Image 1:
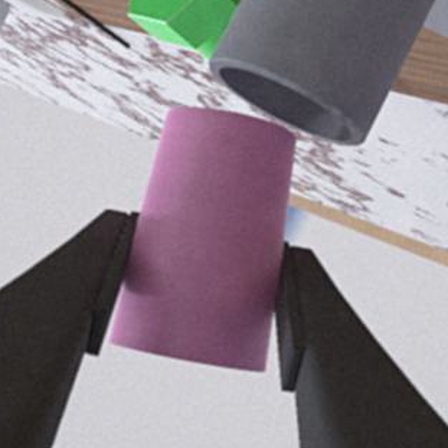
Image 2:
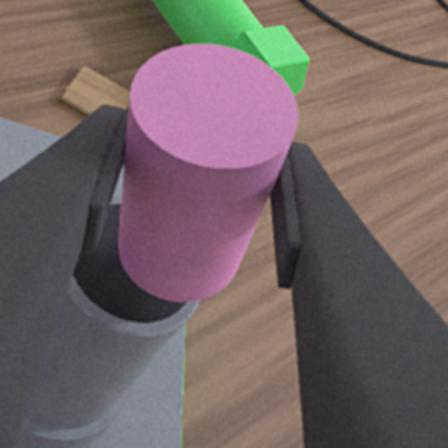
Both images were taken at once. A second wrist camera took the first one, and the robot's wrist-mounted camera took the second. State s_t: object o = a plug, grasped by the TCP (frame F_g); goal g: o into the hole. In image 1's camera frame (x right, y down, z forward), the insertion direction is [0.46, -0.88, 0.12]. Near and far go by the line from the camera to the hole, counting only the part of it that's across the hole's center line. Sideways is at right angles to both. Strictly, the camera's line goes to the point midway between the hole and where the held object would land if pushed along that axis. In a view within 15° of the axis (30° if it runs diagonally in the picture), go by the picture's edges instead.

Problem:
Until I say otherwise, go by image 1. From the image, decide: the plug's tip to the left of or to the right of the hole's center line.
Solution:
Left
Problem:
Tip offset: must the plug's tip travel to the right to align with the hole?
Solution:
Yes
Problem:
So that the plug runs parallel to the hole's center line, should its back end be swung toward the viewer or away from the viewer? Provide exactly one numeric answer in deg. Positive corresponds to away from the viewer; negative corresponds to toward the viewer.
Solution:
3
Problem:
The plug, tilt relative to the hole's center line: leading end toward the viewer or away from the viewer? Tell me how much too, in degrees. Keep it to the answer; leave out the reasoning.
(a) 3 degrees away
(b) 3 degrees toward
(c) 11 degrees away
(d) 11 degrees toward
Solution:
a
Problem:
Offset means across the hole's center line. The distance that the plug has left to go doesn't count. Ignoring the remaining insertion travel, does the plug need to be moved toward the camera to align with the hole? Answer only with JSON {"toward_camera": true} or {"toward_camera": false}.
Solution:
{"toward_camera": true}
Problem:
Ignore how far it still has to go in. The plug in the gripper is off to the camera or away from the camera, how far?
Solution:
Away from the camera, 0.7 mm.
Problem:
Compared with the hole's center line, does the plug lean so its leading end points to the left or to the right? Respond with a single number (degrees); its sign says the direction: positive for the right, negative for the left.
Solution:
-16
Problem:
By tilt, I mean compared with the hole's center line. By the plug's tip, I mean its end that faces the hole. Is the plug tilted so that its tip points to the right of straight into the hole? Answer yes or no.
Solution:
no
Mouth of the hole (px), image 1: [284, 105]
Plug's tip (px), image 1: [231, 127]
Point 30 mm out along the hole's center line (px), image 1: [197, 273]
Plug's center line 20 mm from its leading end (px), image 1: [207, 250]
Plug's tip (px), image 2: [180, 247]
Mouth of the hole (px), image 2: [132, 260]
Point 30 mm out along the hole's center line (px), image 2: [206, 156]
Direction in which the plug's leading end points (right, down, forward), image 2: [-0.19, 0.71, 0.68]
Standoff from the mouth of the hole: 7.0 mm
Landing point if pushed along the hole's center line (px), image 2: [163, 268]
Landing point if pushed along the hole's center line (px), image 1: [251, 89]
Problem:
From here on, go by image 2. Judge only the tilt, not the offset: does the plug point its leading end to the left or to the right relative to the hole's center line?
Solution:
Right
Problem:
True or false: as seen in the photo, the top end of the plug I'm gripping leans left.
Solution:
True
